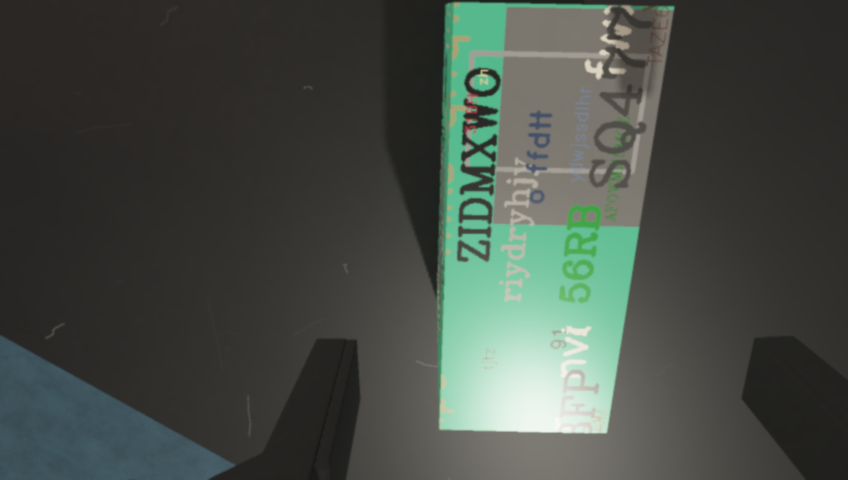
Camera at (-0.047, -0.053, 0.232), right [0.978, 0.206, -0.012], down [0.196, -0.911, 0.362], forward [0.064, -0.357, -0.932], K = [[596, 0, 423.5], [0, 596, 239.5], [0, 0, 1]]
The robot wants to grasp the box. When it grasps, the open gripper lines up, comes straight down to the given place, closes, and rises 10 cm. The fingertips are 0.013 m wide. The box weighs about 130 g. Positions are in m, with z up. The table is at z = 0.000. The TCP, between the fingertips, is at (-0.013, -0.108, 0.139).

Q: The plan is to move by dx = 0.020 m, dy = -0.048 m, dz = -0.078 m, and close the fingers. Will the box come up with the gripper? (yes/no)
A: yes
